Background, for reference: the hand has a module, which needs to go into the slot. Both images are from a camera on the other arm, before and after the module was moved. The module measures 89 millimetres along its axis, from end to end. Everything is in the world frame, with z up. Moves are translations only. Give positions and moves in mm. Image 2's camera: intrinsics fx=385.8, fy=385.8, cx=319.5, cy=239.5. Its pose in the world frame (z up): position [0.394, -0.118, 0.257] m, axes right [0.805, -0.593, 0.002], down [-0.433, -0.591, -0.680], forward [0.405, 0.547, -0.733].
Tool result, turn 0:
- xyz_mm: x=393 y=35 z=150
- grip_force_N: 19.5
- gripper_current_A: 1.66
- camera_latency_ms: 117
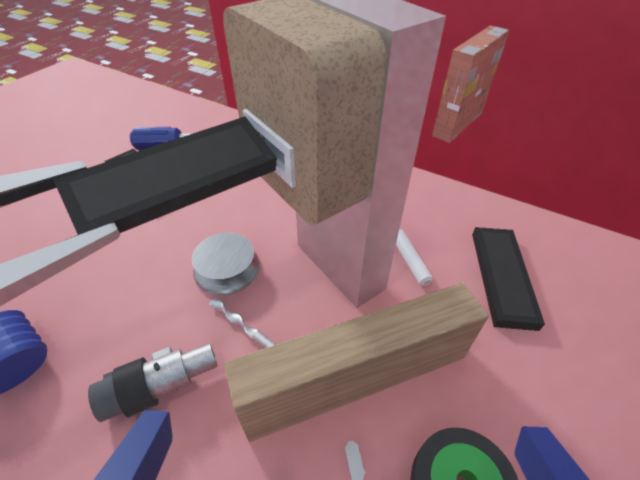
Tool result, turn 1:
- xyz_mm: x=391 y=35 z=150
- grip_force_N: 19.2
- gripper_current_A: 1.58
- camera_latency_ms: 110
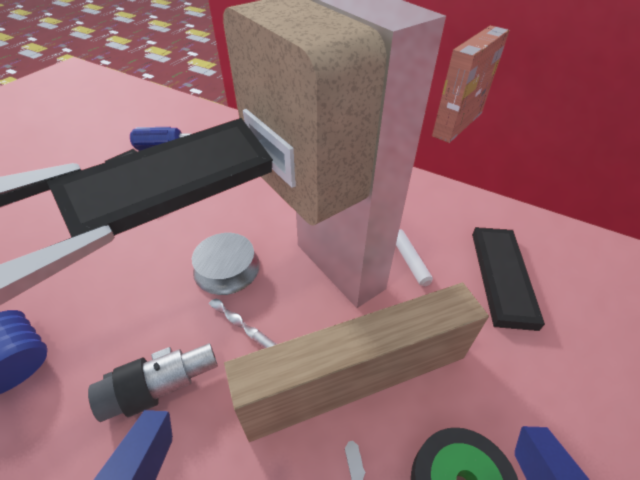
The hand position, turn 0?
x=393 y=35 z=150

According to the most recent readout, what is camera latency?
110 ms
